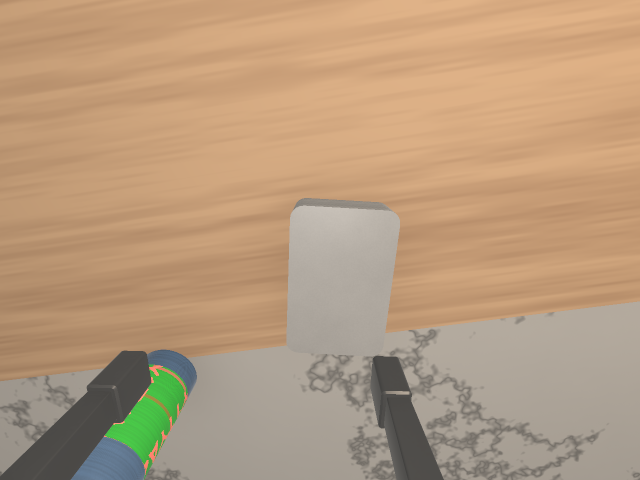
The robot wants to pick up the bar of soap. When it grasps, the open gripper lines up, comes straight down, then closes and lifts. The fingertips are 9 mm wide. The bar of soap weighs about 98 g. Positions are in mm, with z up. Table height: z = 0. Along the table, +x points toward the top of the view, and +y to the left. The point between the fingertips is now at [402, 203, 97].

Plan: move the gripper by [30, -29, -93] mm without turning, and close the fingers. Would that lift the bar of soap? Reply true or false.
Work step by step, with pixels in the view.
Open fingertips: [281, 210] and [398, 213]
Their height above the table: 5 mm
Way in: clear.
The fingers overlap it by 21 mm from their tips.
Width at the pads: 55 mm
Once gripped, the pads press on it head-on.
Weight: about 98 g
Center of mass: [338, 277], 37 mm horizontally from the middle of where it's gripped
The pads can hold that.
Answer: true
